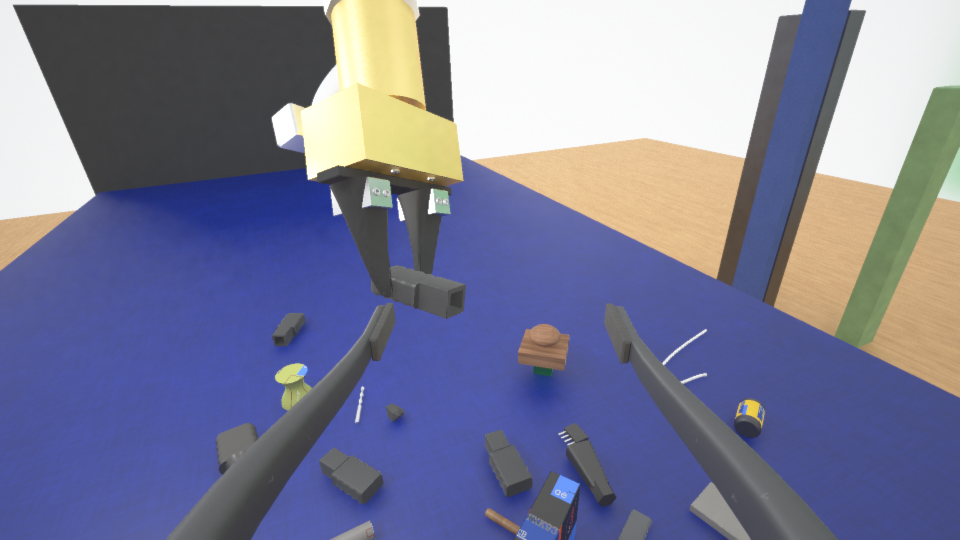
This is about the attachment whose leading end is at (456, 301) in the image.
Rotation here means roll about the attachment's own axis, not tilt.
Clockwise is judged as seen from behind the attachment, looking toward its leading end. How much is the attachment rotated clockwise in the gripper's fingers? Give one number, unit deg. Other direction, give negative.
7

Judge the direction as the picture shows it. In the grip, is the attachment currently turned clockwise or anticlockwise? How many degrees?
anticlockwise, 7°
